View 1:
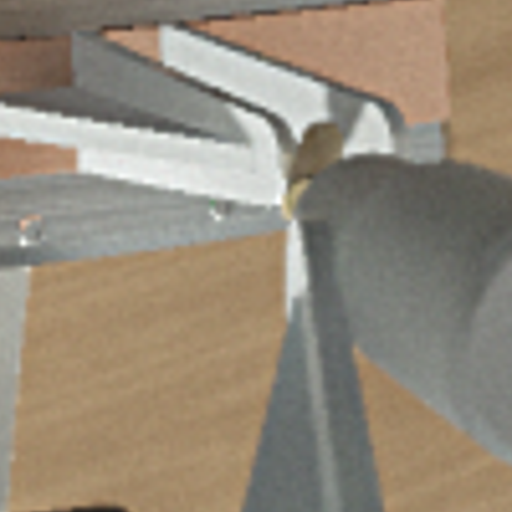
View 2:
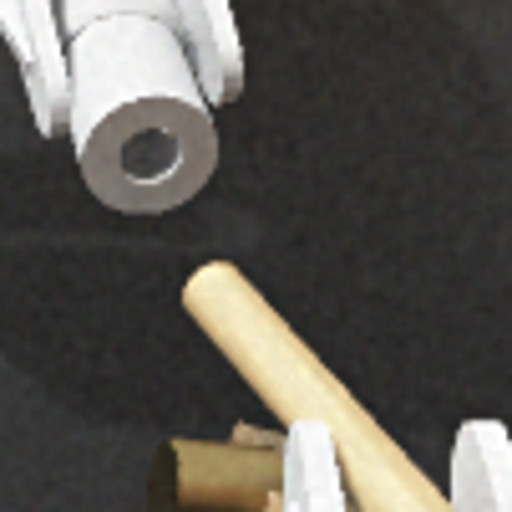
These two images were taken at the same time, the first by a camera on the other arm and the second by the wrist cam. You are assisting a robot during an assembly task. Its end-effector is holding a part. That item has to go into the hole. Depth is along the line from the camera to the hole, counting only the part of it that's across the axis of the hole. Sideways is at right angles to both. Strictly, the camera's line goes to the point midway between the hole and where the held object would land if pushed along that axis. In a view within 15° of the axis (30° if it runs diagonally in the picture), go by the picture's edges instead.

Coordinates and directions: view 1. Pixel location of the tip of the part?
[309, 203]
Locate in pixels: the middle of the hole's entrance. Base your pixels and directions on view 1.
[368, 232]
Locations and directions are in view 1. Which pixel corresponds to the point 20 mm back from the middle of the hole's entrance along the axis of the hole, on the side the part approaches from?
[309, 201]
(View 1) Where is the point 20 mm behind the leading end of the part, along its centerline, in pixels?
[316, 171]
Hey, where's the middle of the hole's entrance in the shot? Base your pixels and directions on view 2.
[150, 156]
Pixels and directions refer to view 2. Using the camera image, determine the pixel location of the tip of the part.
[208, 286]
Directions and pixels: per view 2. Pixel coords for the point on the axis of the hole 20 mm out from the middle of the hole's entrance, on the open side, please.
[188, 270]
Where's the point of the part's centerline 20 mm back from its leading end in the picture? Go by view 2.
[324, 418]
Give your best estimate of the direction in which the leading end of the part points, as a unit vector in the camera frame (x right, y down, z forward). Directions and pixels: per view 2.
[-0.42, -0.40, 0.82]
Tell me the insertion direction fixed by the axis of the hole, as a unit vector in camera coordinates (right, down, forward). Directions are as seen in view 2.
[-0.13, -0.41, 0.90]
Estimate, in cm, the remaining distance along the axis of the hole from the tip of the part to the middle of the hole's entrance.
2.4 cm
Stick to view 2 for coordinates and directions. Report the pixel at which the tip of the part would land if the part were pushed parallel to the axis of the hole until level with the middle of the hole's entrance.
[160, 147]
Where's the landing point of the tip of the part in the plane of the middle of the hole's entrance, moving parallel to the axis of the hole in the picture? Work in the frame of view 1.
[380, 241]
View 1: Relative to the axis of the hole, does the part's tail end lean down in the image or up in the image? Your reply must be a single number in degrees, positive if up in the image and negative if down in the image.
10.5
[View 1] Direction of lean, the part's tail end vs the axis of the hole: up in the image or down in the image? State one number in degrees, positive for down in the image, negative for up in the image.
-10.5
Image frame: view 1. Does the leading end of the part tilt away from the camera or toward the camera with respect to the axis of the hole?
Toward
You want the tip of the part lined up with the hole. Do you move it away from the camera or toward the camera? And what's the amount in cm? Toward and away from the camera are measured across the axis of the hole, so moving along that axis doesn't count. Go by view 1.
0.1 cm toward
